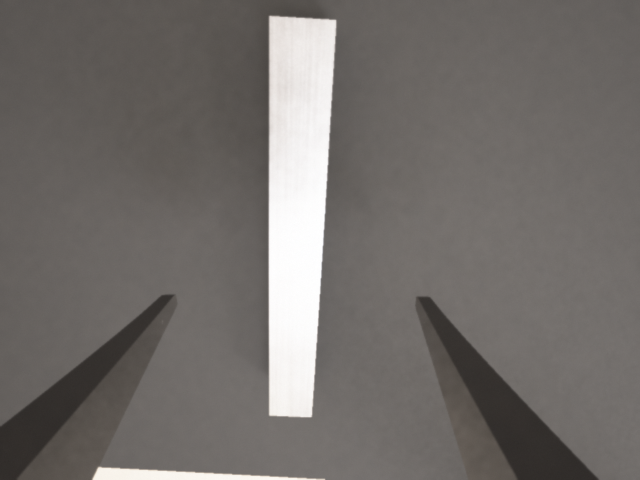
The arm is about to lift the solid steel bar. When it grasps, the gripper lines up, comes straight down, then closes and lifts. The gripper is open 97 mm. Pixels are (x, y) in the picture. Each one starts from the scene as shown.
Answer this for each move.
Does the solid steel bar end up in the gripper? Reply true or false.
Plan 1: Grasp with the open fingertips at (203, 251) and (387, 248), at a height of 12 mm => true
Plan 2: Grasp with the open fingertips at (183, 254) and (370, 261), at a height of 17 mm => true
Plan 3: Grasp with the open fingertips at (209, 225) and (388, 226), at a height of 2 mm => true
